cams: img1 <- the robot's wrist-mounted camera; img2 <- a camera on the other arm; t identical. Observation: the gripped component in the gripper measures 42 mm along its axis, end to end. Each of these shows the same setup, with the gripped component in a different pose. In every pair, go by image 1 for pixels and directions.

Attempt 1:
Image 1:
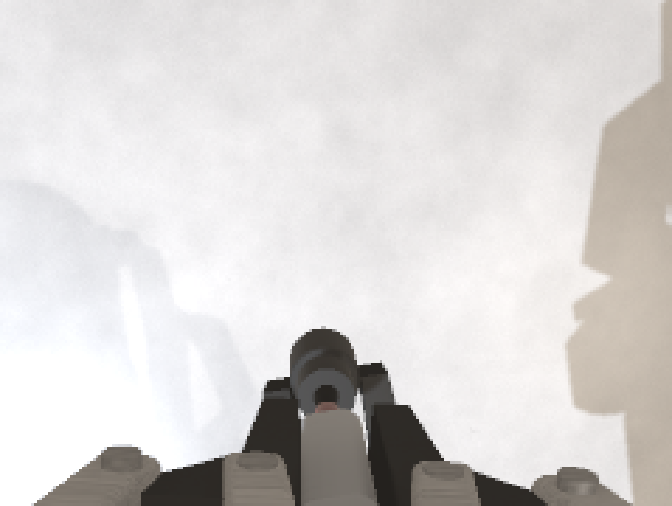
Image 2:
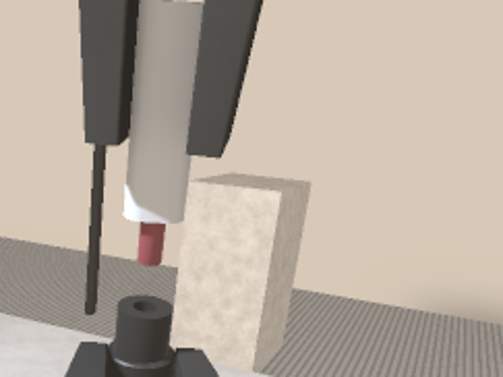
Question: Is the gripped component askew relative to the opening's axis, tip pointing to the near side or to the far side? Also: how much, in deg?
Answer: 0°

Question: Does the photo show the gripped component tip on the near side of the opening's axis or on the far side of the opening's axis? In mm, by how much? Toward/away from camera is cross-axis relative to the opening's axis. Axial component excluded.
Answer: 0.0 mm
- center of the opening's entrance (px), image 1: [326, 397]
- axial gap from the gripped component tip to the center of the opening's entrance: 9.0 mm

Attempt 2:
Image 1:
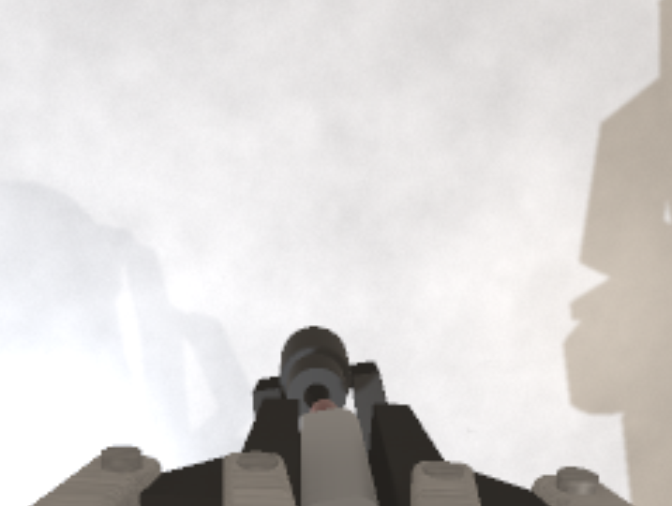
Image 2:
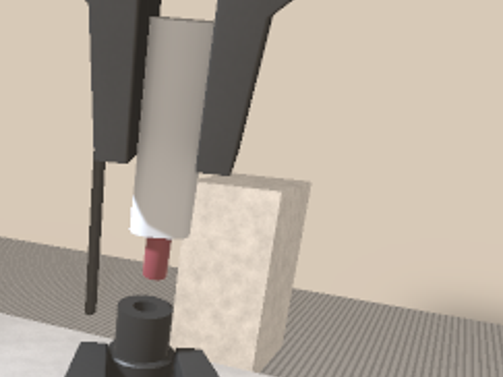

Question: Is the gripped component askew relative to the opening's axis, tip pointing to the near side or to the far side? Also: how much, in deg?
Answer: 1° to the near side

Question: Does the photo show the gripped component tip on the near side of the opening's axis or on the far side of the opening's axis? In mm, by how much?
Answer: 0.6 mm to the far side
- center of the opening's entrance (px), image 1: [316, 396]
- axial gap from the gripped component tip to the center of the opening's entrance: 6.7 mm

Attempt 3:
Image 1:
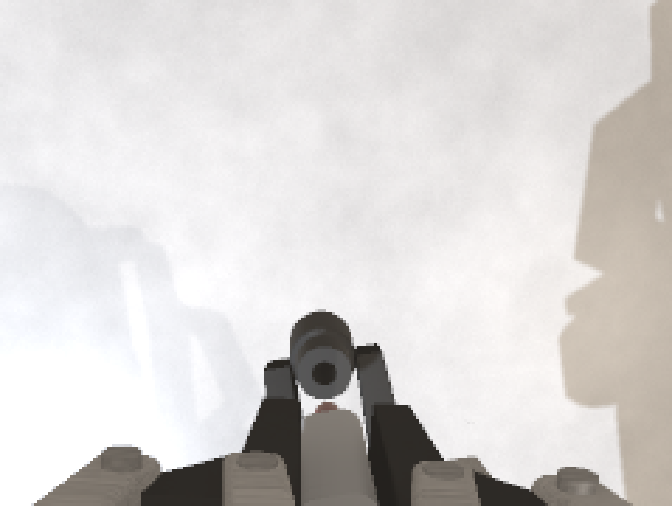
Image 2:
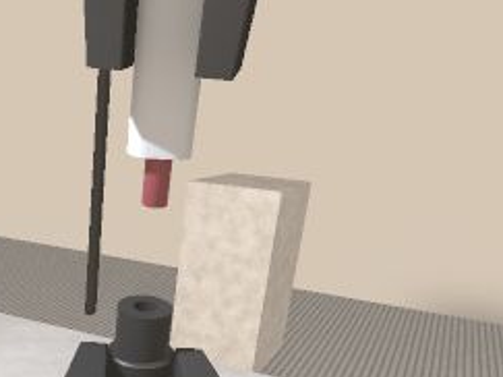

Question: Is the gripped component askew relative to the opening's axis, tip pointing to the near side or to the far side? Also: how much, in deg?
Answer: 0°

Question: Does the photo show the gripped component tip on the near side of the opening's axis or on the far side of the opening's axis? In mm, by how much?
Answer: 1.3 mm to the far side
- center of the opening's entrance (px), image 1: [324, 373]
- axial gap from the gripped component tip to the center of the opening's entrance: 20.0 mm

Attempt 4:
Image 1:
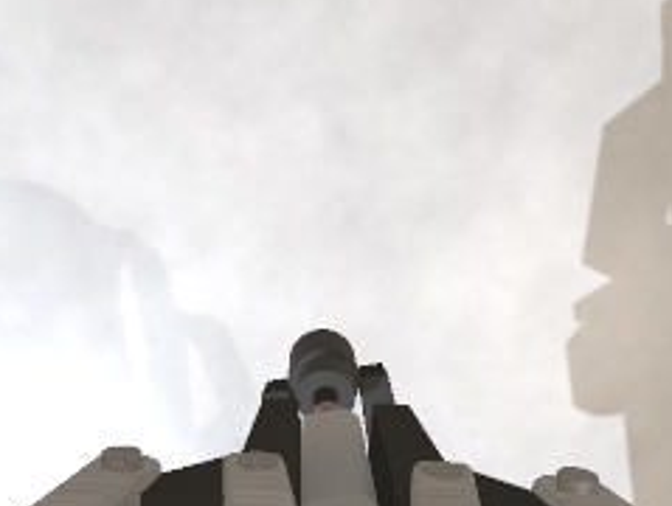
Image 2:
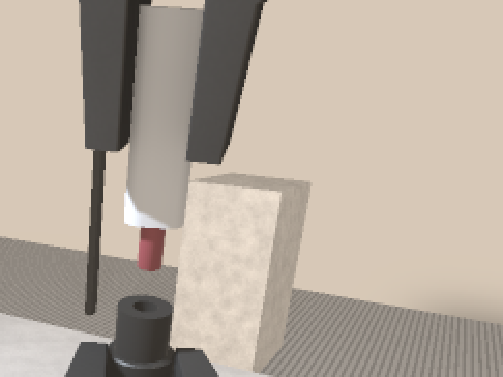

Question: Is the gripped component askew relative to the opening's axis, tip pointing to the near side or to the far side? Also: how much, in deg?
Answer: 0°

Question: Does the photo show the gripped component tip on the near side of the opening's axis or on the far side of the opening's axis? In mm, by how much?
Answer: 0.0 mm
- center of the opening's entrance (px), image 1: [325, 398]
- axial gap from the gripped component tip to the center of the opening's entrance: 8.1 mm

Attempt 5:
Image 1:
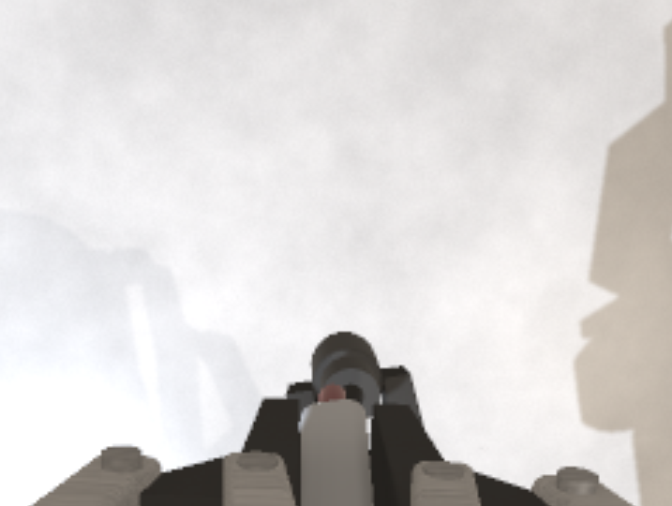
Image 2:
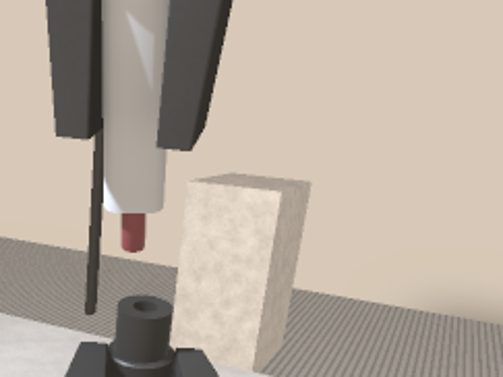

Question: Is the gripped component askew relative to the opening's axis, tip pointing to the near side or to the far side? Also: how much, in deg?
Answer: 10° to the near side

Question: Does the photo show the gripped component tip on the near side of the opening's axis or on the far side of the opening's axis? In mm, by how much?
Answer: 3.9 mm to the near side
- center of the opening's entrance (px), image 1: [350, 396]
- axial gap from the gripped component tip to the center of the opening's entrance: 10.4 mm
